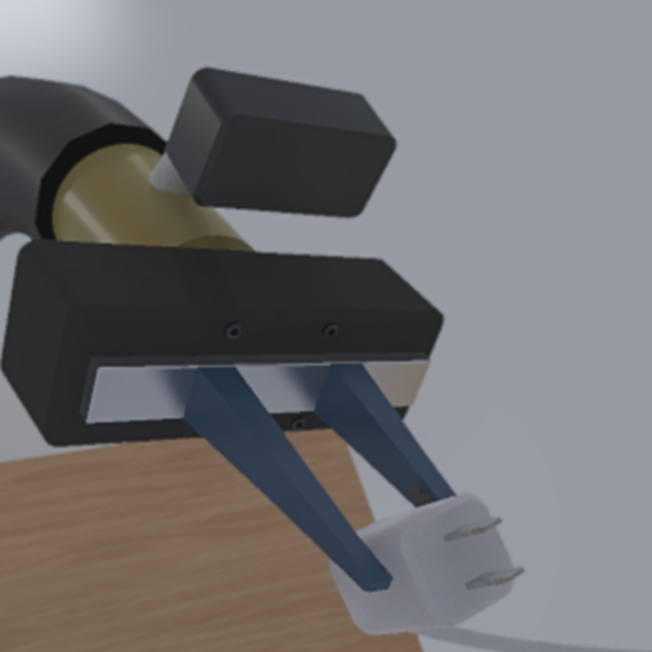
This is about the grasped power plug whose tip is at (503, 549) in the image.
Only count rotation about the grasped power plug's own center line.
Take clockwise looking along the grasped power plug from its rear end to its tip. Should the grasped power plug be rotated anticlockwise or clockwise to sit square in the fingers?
Anticlockwise
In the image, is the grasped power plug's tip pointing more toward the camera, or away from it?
Toward
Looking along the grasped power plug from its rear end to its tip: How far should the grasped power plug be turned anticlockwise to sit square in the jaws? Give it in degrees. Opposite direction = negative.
16
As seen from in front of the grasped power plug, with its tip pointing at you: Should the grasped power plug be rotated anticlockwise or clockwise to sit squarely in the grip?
Clockwise
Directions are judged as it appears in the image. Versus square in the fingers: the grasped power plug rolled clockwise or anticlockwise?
Anticlockwise
